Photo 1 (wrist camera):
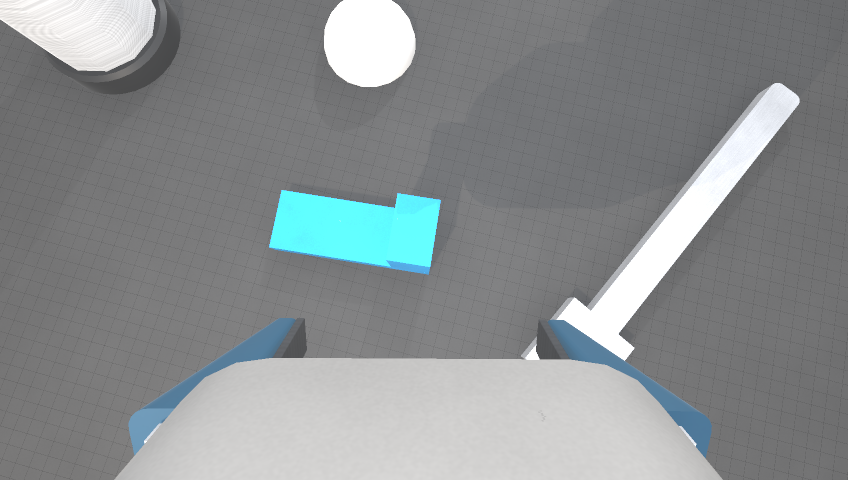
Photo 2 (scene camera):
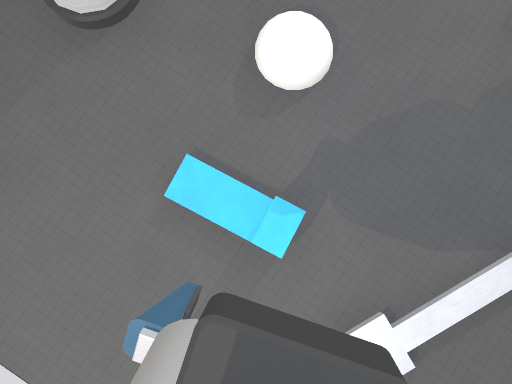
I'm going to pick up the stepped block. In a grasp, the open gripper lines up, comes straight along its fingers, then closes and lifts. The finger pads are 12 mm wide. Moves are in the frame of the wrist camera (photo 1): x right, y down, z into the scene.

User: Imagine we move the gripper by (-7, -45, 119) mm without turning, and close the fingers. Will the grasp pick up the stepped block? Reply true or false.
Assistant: true

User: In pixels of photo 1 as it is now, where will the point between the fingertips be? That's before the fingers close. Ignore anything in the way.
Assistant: (410, 215)

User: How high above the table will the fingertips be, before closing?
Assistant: 41 mm

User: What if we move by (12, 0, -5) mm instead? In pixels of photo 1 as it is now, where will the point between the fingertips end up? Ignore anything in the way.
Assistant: (461, 338)

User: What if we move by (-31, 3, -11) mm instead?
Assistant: (317, 354)

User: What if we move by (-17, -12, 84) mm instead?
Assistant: (388, 276)

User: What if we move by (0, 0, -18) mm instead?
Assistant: (421, 348)

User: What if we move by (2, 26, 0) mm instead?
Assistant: (428, 413)

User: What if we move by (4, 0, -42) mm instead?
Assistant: (439, 374)

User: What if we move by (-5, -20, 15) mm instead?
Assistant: (409, 268)
